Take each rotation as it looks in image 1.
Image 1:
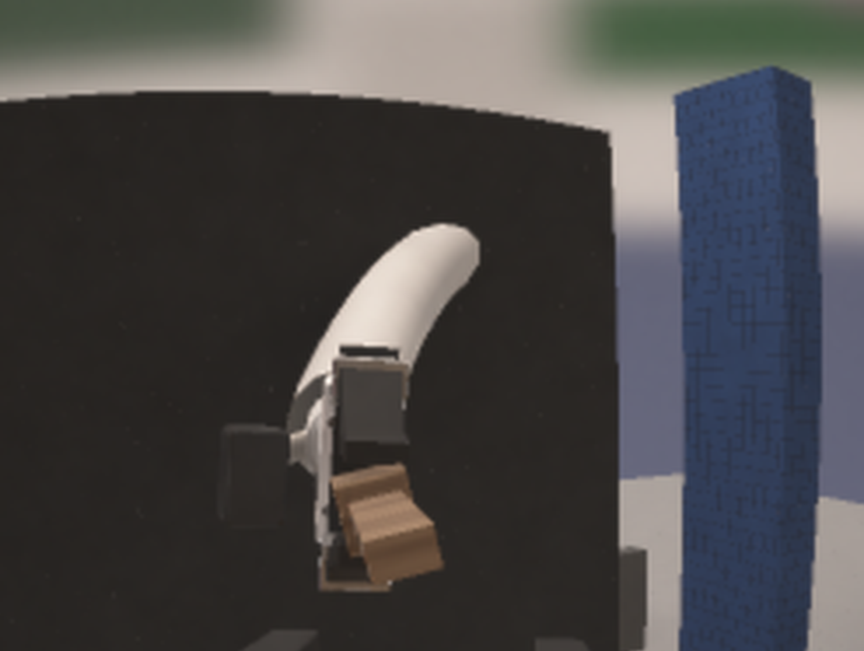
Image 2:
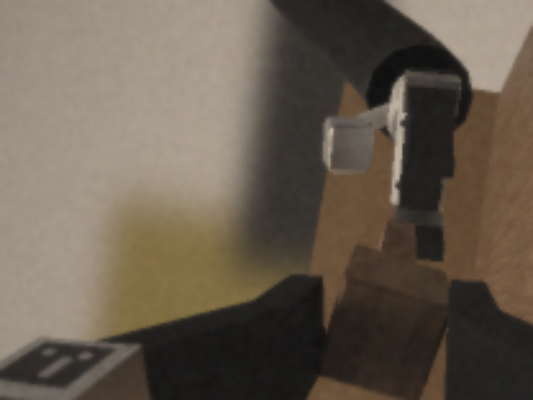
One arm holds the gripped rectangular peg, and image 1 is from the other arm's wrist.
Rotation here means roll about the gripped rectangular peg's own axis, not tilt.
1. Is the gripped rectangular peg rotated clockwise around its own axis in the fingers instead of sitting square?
No
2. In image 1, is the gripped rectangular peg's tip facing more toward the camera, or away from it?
Toward
